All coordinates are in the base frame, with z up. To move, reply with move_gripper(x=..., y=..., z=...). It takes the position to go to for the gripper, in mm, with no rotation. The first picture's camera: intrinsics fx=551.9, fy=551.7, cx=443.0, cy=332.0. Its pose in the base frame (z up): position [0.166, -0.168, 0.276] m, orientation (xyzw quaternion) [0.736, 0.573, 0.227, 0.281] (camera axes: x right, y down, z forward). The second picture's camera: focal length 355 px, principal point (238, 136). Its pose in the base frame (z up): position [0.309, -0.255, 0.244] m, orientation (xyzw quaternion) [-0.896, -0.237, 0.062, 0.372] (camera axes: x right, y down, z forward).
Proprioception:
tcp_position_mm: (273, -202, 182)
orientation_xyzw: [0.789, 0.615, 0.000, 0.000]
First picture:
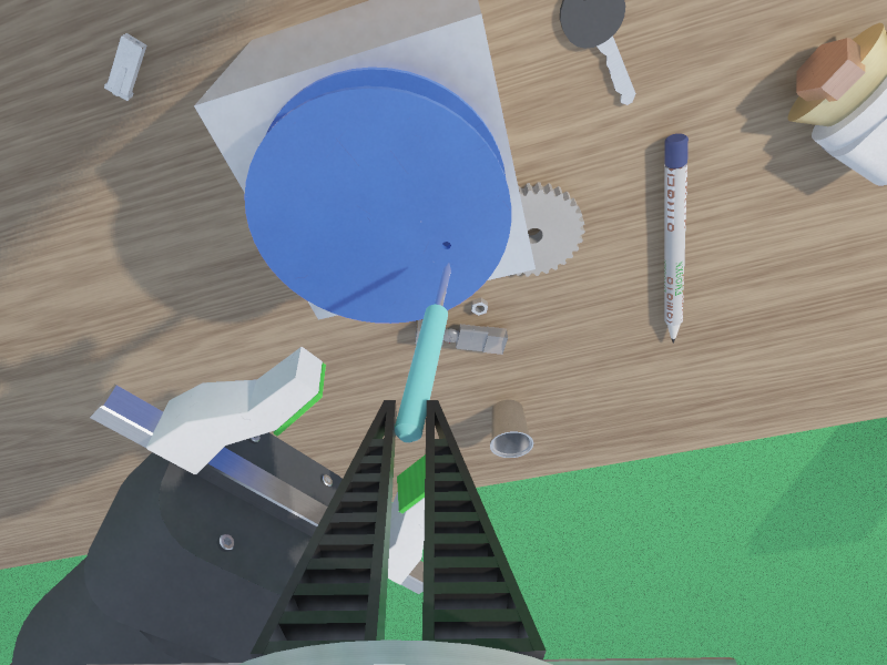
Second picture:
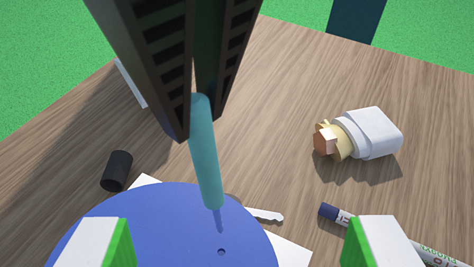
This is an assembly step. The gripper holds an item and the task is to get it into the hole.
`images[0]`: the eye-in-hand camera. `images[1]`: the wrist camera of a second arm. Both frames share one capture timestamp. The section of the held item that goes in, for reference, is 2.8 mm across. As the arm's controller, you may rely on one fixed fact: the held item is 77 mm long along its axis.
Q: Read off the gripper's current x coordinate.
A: 273
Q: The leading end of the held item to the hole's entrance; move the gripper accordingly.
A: move_gripper(x=274, y=-203, z=169)
